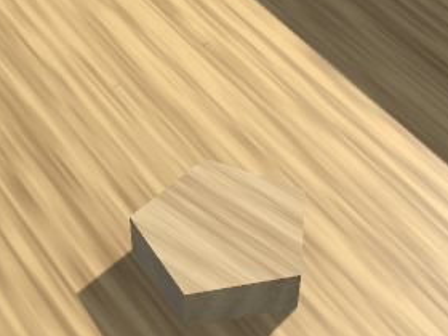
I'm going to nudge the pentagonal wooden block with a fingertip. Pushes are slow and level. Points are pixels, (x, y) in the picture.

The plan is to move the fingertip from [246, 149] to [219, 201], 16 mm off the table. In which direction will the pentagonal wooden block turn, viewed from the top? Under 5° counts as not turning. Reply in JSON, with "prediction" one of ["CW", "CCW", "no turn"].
{"prediction": "CCW"}
